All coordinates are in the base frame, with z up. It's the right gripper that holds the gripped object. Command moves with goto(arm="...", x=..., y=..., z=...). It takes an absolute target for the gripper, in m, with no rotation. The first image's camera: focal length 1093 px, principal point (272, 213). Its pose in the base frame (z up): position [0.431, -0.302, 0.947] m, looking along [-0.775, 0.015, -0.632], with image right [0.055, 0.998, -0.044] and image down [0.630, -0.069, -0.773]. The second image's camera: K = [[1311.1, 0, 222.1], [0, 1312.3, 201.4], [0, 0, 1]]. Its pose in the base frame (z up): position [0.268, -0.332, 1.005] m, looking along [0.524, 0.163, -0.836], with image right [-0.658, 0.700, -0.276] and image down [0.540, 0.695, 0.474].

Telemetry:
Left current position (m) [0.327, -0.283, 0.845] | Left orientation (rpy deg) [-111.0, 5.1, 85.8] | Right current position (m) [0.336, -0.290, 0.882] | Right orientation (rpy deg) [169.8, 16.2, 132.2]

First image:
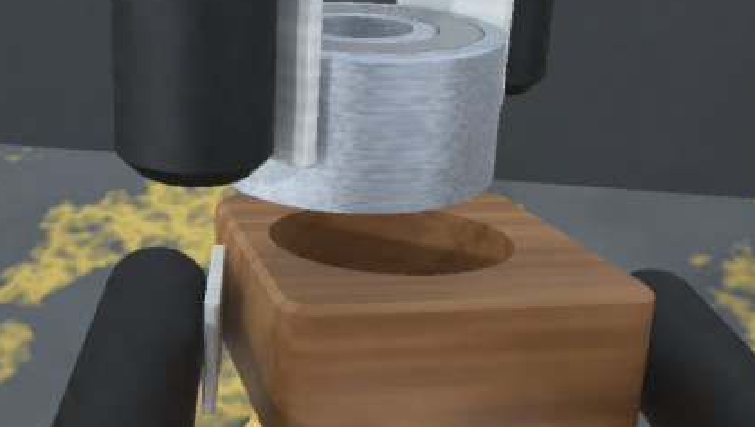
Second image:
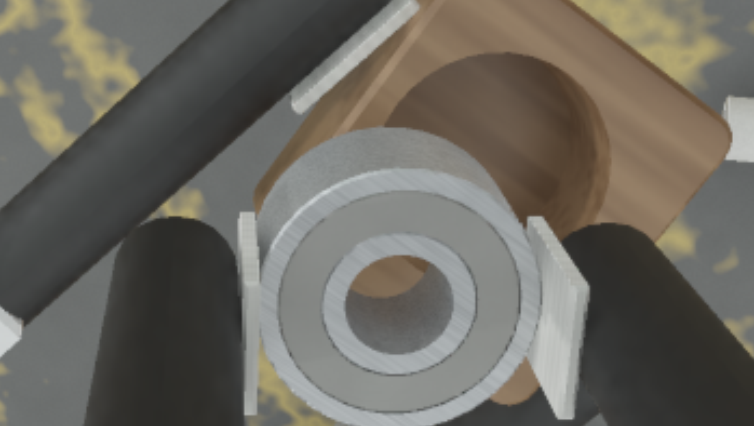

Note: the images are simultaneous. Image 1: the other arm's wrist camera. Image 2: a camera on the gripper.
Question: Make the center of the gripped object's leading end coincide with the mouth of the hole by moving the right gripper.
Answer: goto(arm="right", x=0.327, y=-0.284, z=0.864)
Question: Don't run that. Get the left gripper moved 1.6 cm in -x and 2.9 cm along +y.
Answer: goto(arm="left", x=0.311, y=-0.254, z=0.845)
